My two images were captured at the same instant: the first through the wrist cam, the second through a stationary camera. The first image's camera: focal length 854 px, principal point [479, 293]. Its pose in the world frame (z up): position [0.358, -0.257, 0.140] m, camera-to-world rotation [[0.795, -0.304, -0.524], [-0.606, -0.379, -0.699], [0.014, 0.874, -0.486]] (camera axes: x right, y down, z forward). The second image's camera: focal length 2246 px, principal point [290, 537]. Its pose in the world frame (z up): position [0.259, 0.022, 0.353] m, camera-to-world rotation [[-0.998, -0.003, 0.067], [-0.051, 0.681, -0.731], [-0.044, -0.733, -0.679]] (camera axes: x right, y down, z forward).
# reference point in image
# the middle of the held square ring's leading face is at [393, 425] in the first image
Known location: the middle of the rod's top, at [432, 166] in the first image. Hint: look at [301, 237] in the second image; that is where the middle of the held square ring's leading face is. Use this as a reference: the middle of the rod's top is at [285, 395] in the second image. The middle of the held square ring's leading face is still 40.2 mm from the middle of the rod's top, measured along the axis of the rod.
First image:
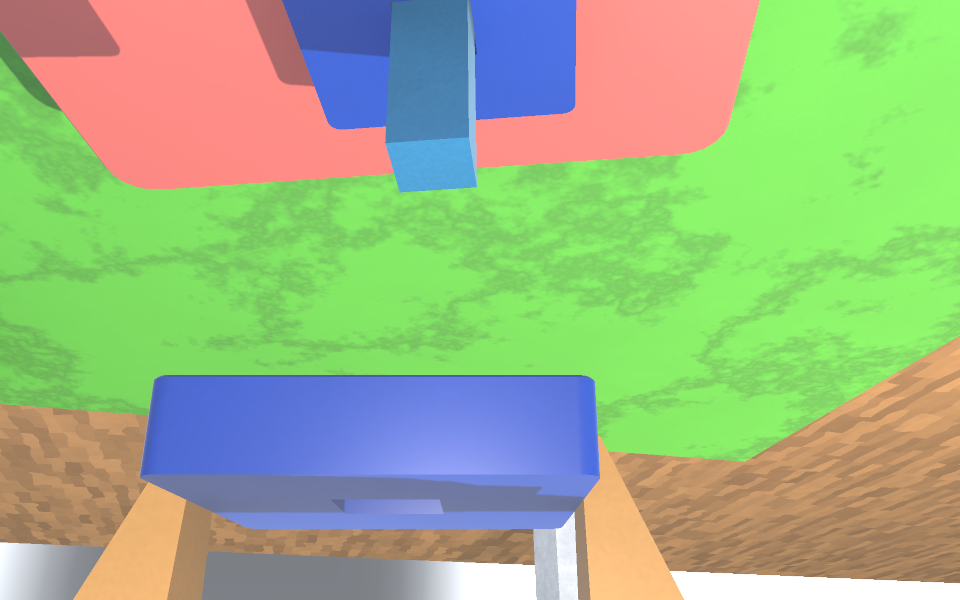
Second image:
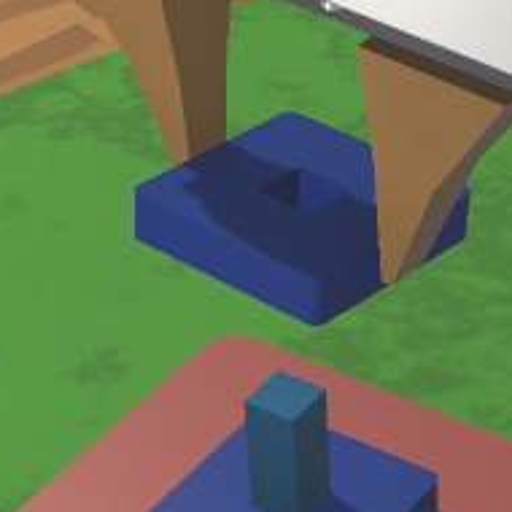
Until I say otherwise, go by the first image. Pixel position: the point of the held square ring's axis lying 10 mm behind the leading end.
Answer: [390, 504]
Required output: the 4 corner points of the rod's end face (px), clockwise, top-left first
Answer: [385, 143], [468, 137], [476, 187], [399, 192]
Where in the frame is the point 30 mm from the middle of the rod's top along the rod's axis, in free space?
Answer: [430, 346]
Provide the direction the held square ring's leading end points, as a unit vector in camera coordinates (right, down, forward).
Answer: [0.00, -0.93, 0.37]
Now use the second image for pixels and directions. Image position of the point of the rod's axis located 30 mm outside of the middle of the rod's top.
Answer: [278, 276]
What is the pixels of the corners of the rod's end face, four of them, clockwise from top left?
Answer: [243, 401], [278, 369], [326, 389], [292, 421]
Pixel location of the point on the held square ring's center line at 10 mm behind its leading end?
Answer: [303, 191]
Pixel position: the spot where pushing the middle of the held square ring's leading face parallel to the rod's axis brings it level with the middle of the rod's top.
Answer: [309, 398]
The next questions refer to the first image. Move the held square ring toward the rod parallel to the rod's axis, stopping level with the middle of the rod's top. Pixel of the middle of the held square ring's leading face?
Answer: [402, 174]
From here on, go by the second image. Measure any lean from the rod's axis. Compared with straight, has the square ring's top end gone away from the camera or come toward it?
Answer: Away
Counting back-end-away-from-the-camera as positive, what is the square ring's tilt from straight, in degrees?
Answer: 5 degrees
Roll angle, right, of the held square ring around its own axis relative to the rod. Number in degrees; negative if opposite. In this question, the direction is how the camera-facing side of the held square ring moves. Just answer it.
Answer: -5
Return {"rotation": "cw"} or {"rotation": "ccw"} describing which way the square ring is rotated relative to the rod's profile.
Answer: {"rotation": "cw"}
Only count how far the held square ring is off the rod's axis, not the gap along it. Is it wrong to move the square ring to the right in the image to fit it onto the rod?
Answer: Yes
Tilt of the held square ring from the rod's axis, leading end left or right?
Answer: Left
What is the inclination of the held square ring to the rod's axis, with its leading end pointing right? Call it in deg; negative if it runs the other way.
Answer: -5
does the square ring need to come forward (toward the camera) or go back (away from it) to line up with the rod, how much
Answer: back, 1.6 mm
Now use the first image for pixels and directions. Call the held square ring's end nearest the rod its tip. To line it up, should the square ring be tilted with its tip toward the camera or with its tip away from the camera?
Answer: Tilt it 7° with its tip away from the camera.
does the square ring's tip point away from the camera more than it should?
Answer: no
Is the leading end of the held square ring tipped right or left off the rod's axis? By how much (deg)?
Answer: 0°
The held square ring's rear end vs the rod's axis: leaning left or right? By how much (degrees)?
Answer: 0°
